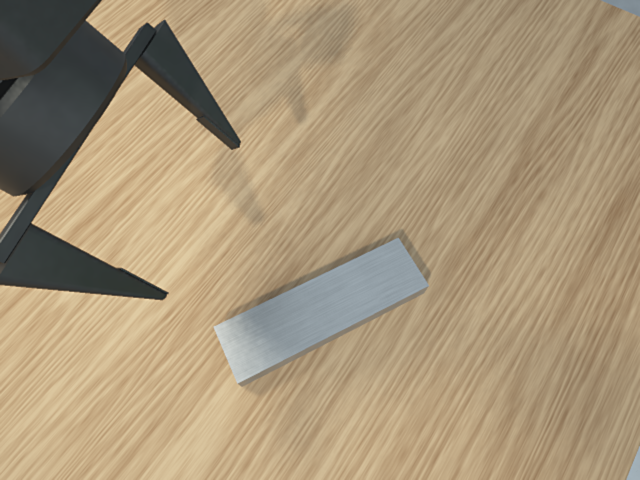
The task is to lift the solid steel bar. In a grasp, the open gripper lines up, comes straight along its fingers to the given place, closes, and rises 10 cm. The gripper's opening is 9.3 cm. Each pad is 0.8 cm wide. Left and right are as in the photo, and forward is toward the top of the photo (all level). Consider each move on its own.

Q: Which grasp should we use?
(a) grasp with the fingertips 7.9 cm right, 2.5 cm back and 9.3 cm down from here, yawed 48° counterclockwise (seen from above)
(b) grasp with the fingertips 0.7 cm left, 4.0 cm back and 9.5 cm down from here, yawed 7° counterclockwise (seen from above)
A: (a)

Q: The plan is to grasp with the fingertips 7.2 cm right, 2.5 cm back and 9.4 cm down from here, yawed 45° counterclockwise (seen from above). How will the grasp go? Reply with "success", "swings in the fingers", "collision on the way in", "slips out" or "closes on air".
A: success

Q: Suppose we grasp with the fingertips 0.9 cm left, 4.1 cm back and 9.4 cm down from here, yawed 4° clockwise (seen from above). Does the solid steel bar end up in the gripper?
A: No.

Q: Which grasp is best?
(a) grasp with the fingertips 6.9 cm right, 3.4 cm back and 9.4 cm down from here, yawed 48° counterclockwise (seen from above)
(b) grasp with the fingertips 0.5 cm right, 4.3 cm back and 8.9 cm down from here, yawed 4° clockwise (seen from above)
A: (a)

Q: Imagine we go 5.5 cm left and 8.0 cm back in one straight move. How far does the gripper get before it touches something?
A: All the way

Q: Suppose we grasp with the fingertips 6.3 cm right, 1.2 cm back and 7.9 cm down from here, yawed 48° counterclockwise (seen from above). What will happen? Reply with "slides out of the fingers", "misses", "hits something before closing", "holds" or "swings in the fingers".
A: misses

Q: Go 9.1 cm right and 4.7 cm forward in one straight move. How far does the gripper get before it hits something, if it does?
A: All the way

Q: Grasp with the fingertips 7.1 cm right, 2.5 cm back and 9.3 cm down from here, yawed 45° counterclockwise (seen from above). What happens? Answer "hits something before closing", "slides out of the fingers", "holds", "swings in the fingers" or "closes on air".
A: holds

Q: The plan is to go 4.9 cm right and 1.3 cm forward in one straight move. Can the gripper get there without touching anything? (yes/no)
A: yes

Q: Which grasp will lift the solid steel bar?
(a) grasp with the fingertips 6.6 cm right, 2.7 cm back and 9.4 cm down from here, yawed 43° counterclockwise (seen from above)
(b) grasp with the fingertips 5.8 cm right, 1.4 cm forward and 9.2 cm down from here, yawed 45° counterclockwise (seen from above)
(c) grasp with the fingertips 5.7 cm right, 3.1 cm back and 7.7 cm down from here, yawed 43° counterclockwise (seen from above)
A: (a)

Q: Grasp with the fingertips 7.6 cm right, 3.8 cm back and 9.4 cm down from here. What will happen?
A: A finger hits the solid steel bar on the way in.

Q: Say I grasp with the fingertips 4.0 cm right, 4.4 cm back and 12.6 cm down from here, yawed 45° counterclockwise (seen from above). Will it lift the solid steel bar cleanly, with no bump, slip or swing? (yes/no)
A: no
